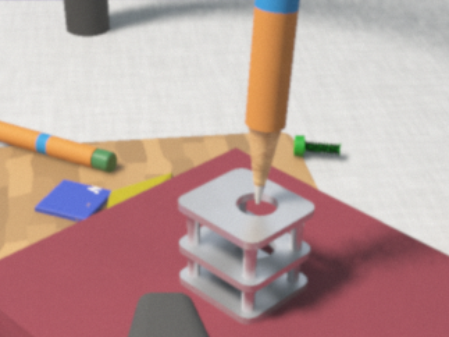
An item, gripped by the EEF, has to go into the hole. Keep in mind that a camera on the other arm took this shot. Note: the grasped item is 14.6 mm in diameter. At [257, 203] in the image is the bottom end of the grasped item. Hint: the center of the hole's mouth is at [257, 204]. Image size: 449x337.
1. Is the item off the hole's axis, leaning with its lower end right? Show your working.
Lower end at [257, 203]
50 mm back along its center line: [270, 71]
If it were straight, that would be at [264, 76]
The difference has a component of 6.2 px right
At about 2.95 px/mm, that's 6.2 / 2.95 = 2.1 mm
Its back end leans asin(2.1 / 50) = 2° that way, so its lower end points left
Answer: no
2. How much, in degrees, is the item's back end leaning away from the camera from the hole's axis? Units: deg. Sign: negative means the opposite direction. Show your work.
If it were straight, the item would be seen about 58° from end-on
It's seen about 63° from end-on
Its back end leans 63 - 58 = 5° away from the camera, so its lower end points towards the camera
Answer: 5
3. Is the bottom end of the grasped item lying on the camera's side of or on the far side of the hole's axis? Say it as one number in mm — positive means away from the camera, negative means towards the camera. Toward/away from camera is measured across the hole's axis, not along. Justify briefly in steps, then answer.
Lower end at [257, 203], hole at [257, 204]
Gap along the axis ≈ 0.2 mm
Pushed straight in, it lands at [257, 203]
Its miss has a component of 0.7 px away from the camera
Scale that way ≈ 1.44 px/mm
Offset = 0.7 / 1.44 = 0.5 mm
Answer: 0.5
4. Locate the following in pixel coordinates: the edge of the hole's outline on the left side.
[235, 203]
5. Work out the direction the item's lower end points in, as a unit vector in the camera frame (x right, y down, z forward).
[-0.10, 0.83, 0.55]
